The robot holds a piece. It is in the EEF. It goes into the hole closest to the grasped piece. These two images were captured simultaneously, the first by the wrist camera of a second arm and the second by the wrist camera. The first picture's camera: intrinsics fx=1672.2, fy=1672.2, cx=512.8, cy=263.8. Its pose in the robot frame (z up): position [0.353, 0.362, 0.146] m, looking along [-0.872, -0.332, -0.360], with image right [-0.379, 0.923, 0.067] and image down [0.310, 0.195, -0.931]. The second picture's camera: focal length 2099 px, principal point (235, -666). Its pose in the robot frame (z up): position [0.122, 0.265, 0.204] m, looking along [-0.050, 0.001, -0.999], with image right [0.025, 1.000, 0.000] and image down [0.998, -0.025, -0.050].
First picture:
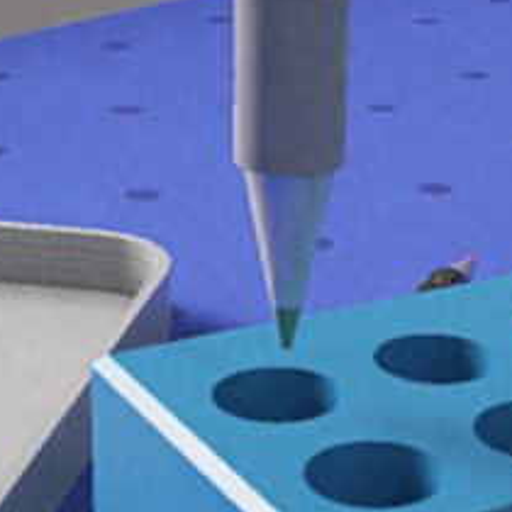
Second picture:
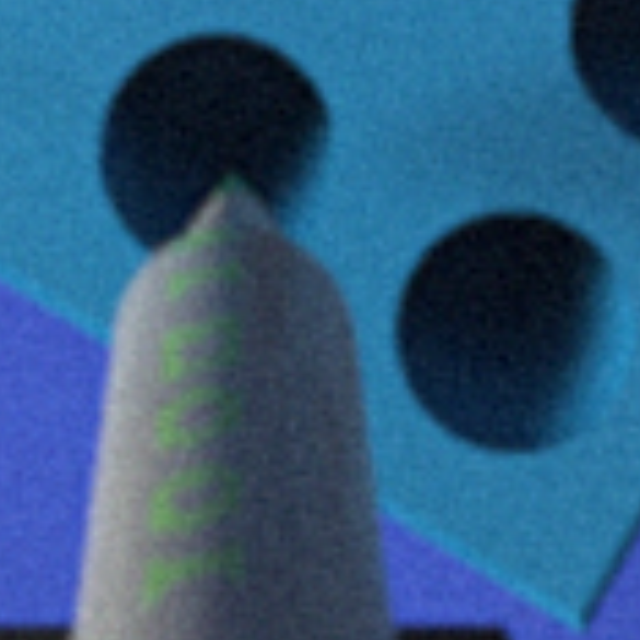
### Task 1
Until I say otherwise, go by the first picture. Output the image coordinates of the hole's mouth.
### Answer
(277, 394)

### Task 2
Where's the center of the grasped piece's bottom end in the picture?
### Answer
(286, 347)

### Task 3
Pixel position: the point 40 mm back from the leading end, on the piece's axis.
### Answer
(292, 52)

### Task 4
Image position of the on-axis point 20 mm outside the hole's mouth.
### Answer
(279, 255)

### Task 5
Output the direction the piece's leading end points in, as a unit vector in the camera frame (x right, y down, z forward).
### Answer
[-0.07, 0.93, 0.36]

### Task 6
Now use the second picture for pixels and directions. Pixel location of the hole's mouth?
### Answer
(217, 152)

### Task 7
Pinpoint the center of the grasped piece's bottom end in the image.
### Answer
(235, 188)

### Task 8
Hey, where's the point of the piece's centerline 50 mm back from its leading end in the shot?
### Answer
(235, 572)

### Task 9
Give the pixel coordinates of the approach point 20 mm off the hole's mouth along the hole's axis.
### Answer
(215, 258)

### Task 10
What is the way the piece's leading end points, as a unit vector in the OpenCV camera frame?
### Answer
[0.00, 0.05, 1.00]

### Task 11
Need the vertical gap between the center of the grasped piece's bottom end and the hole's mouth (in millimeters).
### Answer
7.2 mm

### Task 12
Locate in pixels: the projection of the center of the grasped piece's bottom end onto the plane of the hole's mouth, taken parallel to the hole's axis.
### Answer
(235, 153)

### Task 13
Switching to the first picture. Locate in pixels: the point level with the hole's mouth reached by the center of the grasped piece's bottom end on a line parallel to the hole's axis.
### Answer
(285, 396)

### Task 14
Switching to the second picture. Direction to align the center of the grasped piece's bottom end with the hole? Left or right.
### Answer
Left

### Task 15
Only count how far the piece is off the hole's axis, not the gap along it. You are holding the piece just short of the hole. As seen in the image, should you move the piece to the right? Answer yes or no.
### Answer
No

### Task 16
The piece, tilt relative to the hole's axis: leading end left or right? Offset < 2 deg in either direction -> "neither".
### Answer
neither
